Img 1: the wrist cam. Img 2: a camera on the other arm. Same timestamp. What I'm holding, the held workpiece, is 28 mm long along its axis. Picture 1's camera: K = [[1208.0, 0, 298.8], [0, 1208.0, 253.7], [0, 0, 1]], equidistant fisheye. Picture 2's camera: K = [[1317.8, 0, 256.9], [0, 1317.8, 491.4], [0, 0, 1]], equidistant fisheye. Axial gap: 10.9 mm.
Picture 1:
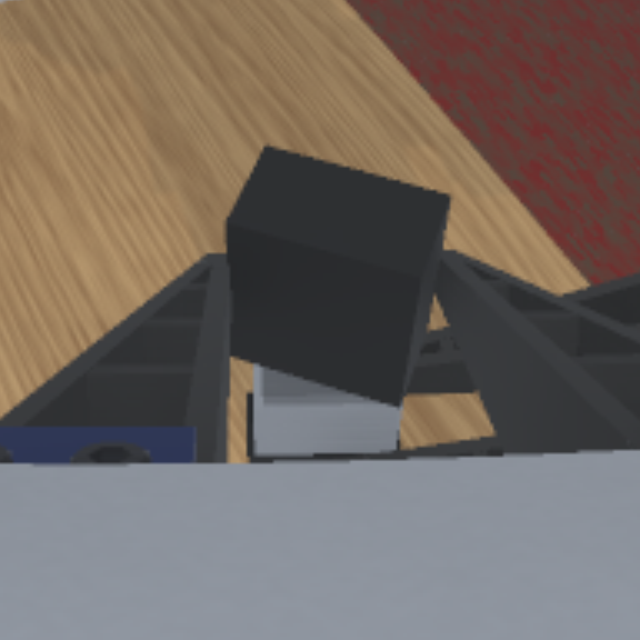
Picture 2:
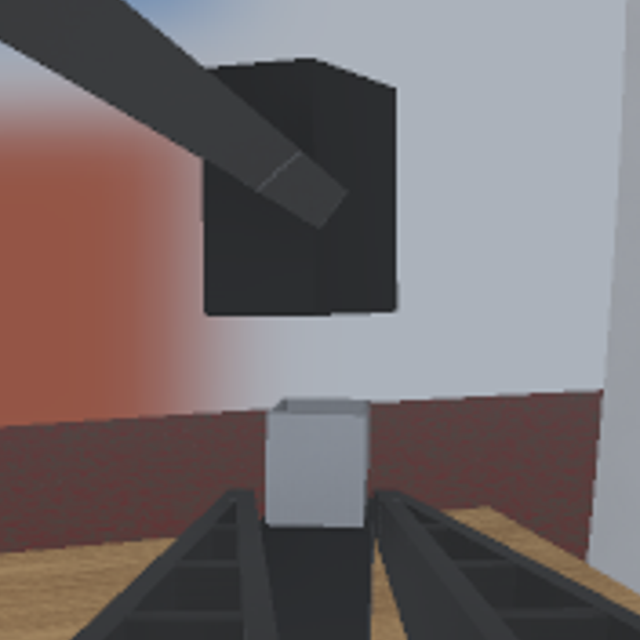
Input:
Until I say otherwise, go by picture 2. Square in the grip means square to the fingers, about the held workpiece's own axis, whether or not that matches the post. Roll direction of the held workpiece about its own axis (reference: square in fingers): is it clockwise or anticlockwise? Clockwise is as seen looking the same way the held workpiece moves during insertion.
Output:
clockwise
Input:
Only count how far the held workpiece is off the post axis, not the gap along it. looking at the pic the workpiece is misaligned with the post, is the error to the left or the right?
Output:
to the left
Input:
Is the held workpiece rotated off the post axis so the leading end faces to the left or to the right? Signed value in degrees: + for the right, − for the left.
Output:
+1
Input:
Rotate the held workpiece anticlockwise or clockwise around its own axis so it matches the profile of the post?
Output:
anticlockwise
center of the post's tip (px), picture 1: (326, 377)
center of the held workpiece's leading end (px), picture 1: (330, 344)
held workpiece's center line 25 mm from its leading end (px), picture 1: (339, 225)
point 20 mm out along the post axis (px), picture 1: (332, 290)
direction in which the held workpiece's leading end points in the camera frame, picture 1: [-0.02, 0.64, 0.77]
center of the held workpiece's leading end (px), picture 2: (305, 313)
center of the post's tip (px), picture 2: (321, 405)
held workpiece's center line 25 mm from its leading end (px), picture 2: (303, 104)
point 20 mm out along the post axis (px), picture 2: (325, 237)
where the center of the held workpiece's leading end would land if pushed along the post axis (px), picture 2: (303, 405)
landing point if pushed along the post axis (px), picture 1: (326, 389)
